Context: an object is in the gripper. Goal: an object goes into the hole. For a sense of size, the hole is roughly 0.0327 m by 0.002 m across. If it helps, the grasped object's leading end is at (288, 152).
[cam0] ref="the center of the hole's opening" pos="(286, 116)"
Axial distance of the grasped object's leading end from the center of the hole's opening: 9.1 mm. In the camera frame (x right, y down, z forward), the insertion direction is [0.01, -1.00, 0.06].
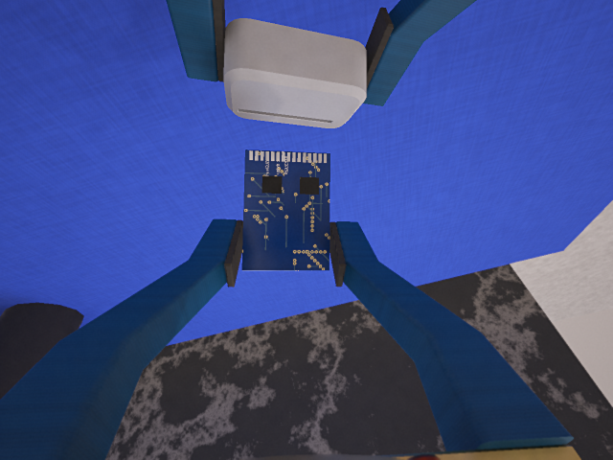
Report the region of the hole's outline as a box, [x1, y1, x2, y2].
[238, 109, 332, 123]
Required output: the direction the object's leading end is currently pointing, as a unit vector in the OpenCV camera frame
[0.01, -1.00, 0.06]
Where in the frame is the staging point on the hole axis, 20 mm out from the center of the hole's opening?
(285, 173)
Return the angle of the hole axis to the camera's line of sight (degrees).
64°
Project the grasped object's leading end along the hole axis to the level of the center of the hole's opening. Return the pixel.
(288, 128)
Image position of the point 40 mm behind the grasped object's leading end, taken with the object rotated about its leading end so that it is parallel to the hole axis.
(286, 256)
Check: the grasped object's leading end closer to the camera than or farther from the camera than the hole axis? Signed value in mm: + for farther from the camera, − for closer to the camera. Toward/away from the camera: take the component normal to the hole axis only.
10.0
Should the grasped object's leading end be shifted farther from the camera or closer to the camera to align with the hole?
closer
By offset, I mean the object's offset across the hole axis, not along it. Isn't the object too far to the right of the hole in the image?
Yes
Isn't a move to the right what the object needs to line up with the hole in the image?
No
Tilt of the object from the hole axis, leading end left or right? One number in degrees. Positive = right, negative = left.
0
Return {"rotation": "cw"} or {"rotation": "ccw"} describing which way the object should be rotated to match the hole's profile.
{"rotation": "cw"}
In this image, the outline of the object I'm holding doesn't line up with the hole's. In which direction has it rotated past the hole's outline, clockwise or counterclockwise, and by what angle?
Counterclockwise, 9°.
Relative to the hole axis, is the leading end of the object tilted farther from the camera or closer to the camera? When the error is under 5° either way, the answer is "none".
none
